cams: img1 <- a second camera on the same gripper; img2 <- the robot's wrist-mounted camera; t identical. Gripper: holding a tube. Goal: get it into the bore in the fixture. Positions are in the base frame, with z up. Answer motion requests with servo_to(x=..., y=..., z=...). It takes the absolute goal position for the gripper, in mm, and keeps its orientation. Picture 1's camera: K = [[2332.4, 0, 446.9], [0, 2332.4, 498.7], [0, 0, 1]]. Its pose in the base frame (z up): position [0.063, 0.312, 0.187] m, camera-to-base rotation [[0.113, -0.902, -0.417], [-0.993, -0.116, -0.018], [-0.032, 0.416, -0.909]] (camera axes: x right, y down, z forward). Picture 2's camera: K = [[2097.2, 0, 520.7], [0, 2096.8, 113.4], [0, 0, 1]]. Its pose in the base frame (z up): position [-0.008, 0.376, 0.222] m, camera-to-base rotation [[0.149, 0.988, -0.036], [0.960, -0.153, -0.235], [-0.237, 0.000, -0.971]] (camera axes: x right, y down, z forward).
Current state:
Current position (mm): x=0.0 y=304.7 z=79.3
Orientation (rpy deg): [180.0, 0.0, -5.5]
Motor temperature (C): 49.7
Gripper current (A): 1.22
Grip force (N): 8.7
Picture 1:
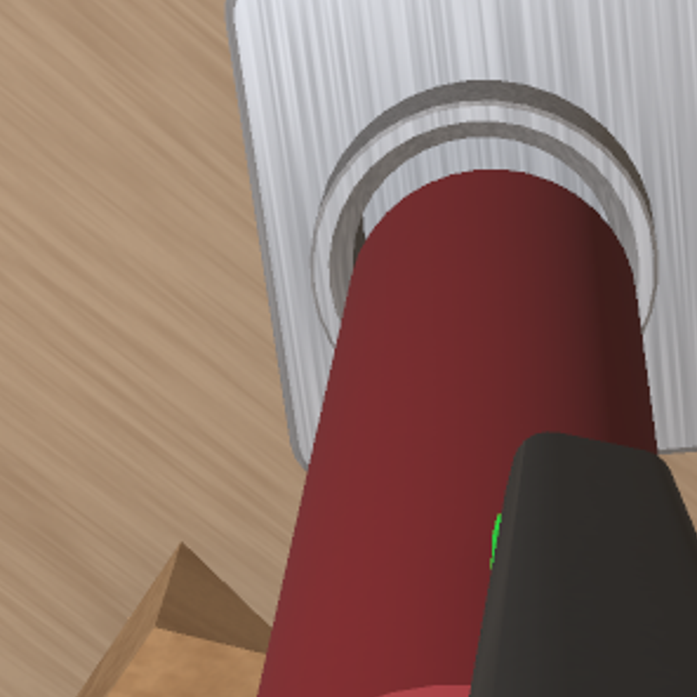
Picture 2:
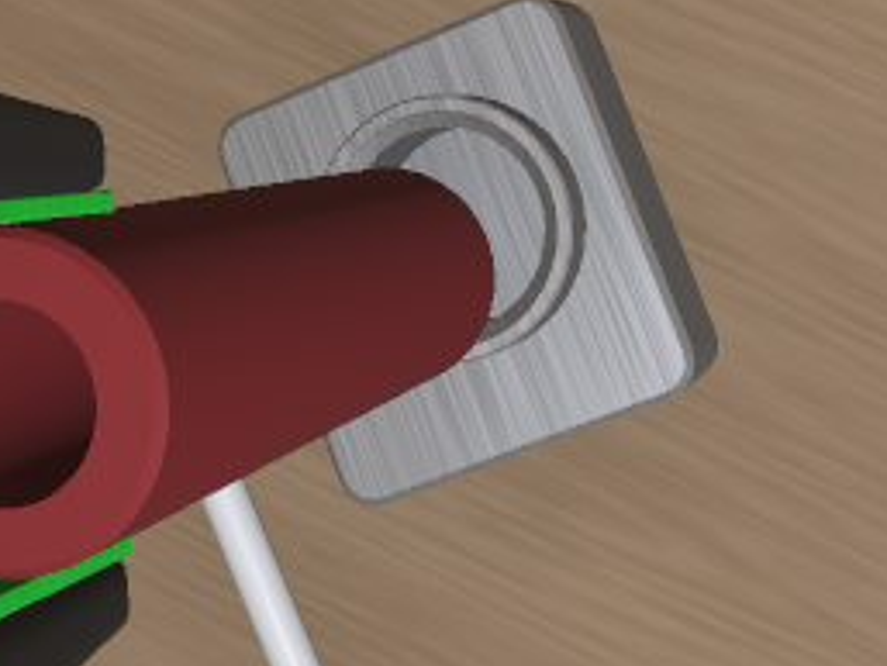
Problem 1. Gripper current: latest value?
1.22 A
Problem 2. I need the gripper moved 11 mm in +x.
servo_to(x=11.0, y=304.7, z=79.3)
